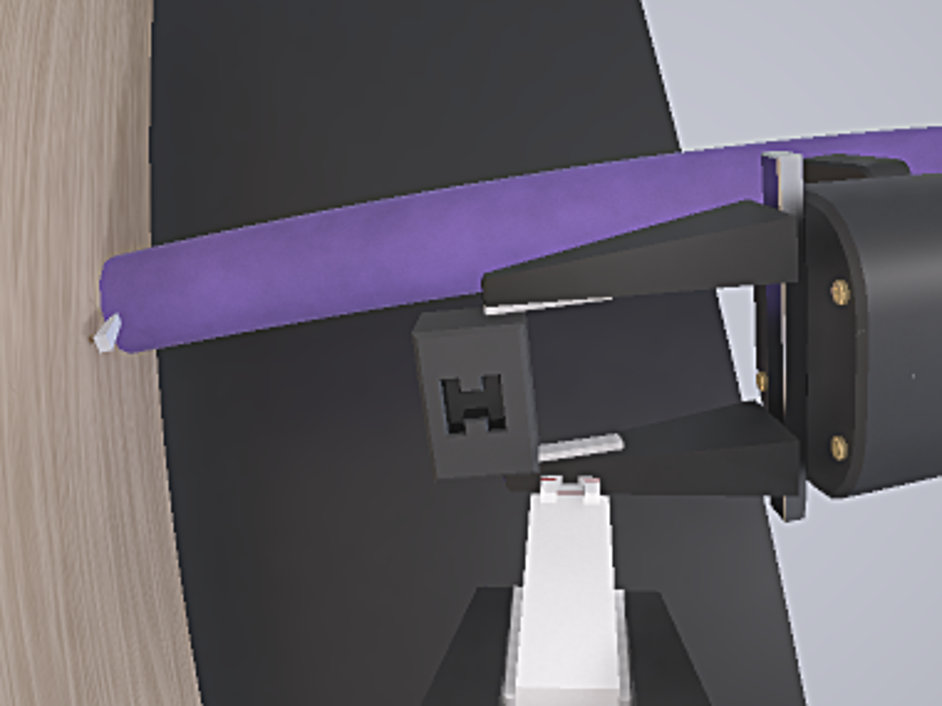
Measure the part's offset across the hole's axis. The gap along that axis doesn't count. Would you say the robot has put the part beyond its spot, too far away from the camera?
Yes
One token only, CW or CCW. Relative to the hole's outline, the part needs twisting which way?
CCW
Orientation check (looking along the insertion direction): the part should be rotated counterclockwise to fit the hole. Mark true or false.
True
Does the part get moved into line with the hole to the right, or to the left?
left
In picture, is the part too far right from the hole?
Yes
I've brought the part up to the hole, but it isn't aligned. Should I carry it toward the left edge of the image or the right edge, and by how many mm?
The left edge, 20.1 mm
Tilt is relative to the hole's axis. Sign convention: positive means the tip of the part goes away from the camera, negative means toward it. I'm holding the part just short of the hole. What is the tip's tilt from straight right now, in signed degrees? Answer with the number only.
-5
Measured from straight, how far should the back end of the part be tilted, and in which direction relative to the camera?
5°, toward the camera
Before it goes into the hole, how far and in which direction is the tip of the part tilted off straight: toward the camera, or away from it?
5° toward the camera
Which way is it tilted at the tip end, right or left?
right
